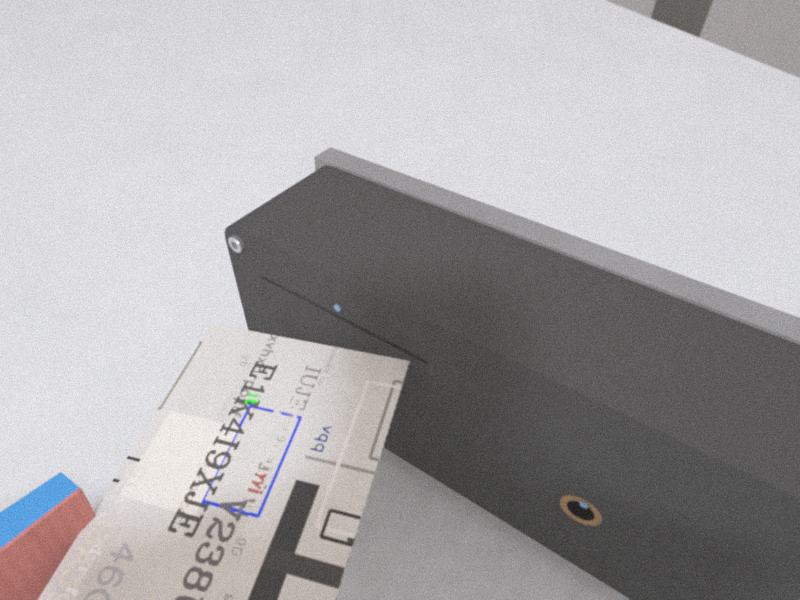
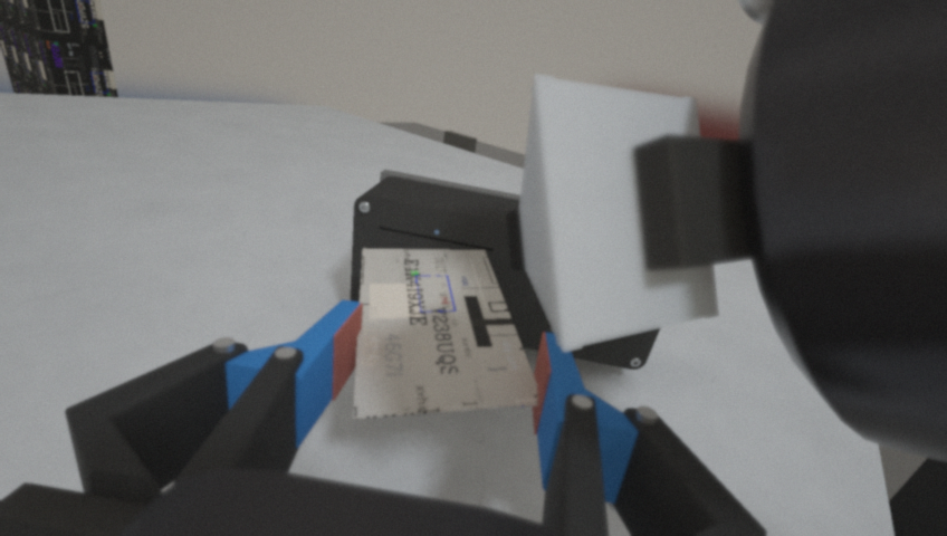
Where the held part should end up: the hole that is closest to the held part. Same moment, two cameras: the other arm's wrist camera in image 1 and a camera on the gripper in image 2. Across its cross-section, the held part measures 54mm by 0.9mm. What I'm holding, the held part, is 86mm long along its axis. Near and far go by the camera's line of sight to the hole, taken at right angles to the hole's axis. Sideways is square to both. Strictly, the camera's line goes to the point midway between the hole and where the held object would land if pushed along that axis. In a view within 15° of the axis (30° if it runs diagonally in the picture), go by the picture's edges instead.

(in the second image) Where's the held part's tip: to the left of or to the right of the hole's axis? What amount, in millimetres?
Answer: 1.5 mm left
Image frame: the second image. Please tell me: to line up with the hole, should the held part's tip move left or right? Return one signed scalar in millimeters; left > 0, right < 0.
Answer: -1.5
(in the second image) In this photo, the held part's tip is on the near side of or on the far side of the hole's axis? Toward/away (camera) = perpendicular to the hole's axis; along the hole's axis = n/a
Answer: far side
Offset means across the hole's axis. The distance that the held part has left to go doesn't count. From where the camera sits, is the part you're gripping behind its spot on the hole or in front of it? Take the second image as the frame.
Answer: Behind
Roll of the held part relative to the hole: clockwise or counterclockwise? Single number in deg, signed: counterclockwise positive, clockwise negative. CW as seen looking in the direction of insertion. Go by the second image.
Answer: 2
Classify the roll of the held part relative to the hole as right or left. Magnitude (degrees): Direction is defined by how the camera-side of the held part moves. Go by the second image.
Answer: 2° left
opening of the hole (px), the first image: (338, 316)
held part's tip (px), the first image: (306, 341)
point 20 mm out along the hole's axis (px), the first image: (285, 365)
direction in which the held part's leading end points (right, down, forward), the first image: [0.26, -0.74, 0.62]
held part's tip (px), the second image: (425, 250)
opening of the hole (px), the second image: (436, 238)
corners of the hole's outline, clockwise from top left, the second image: (381, 226), (491, 248), (491, 250), (381, 229)
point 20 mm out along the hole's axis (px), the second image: (426, 255)
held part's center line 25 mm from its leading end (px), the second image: (431, 283)
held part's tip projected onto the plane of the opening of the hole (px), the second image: (430, 241)
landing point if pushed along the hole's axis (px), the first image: (331, 318)
